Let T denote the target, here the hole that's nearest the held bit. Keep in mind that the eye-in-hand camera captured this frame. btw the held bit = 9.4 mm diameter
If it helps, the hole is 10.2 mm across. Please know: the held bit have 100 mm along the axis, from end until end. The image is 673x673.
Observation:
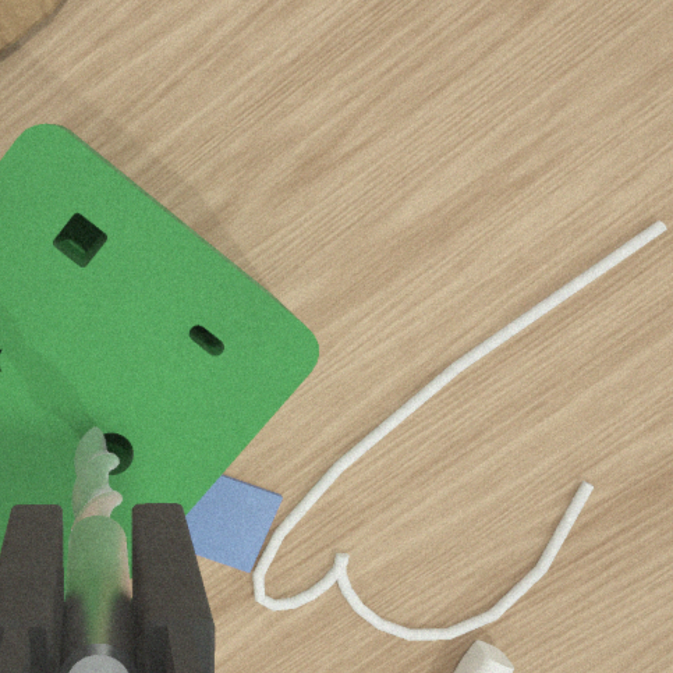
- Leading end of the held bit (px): [96, 447]
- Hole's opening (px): [111, 454]
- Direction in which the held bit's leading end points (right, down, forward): [0.00, -0.19, 0.98]
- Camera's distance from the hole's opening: 21.4 cm
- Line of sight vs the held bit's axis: 16.1 deg
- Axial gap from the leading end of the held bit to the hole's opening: 2.9 mm
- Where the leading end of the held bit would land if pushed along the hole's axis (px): [96, 442]
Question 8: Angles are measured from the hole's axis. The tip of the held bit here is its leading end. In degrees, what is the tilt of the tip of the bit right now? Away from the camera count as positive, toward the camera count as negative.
+2.9°
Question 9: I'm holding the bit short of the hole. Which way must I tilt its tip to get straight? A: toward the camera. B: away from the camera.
A
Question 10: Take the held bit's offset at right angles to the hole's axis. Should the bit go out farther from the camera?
Yes
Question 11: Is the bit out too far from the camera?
No
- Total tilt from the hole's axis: 2.9 deg
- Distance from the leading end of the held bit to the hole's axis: 4.2 mm
